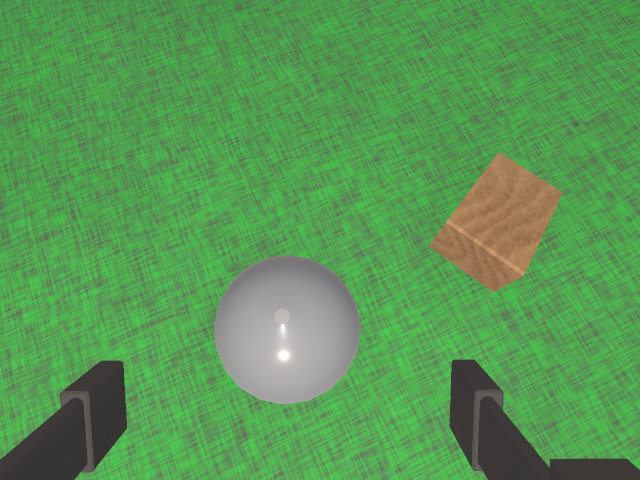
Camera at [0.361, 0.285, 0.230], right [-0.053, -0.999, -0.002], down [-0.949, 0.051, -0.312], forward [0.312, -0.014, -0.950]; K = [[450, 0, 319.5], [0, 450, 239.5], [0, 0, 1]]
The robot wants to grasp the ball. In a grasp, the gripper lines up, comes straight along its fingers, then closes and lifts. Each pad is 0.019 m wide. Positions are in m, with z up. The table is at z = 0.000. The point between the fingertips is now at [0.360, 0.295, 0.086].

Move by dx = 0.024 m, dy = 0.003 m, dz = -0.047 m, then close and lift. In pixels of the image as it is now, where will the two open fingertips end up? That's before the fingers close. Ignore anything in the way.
[169, 333] and [403, 333]

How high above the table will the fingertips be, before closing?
0.039 m

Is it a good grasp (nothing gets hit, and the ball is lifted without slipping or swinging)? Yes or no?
Yes

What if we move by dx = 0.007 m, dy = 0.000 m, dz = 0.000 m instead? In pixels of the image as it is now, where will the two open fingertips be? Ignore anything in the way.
[127, 369] and [446, 368]

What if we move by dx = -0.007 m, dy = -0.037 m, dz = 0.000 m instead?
[248, 412] and [576, 411]

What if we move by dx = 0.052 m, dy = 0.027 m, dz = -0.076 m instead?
[142, 285] and [339, 284]

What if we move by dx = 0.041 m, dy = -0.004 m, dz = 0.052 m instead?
[65, 203] and [506, 201]

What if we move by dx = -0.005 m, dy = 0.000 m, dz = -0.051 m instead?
[176, 406] and [417, 405]
